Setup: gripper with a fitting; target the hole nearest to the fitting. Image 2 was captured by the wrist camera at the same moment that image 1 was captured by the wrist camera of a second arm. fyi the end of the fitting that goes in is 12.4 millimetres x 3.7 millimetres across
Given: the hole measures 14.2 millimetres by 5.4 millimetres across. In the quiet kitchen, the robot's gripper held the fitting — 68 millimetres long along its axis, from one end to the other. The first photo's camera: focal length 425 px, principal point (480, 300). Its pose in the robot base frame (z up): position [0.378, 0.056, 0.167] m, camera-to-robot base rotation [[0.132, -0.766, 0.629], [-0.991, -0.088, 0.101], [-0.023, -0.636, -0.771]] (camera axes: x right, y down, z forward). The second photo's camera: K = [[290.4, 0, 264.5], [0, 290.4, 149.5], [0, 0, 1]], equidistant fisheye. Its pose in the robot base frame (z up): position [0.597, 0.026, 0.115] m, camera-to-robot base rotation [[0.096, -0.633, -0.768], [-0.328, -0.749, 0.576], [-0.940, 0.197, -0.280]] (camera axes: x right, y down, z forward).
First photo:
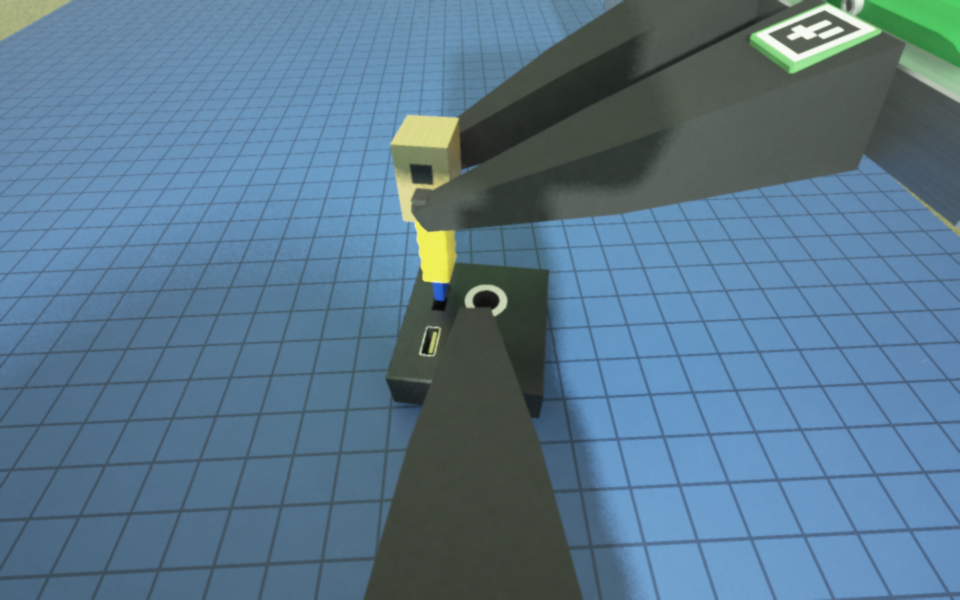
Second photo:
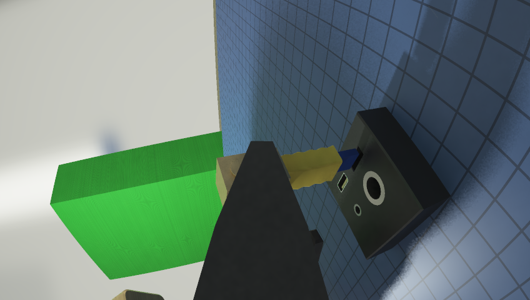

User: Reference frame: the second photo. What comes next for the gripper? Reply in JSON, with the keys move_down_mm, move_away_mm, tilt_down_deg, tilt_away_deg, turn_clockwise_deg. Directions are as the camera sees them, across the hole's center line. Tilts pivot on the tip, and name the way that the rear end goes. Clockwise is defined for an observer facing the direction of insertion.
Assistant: {"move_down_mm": 0.4, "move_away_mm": 1.5, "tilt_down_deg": 1, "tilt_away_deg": 3, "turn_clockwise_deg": 0}

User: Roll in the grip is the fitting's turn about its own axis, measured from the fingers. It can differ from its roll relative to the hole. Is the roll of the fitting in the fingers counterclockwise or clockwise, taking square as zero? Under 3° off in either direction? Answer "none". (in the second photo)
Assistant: clockwise
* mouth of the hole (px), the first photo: (441, 296)
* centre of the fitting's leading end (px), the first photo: (442, 289)
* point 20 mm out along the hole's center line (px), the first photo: (436, 262)
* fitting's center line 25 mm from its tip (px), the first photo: (437, 242)
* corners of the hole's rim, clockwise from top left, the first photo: (438, 283), (450, 284), (444, 310), (431, 309)
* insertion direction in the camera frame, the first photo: [0.02, 0.64, 0.77]
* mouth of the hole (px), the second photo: (355, 158)
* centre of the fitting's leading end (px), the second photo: (353, 158)
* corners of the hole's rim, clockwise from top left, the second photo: (357, 146), (362, 154), (353, 171), (348, 163)
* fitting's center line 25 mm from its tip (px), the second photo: (310, 168)
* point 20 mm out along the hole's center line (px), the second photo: (322, 167)
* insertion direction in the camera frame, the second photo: [0.94, -0.20, 0.28]
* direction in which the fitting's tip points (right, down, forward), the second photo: [0.93, -0.16, 0.33]
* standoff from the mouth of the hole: 3 mm
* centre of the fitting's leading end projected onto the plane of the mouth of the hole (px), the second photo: (357, 157)
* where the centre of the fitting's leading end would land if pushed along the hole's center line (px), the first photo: (443, 293)
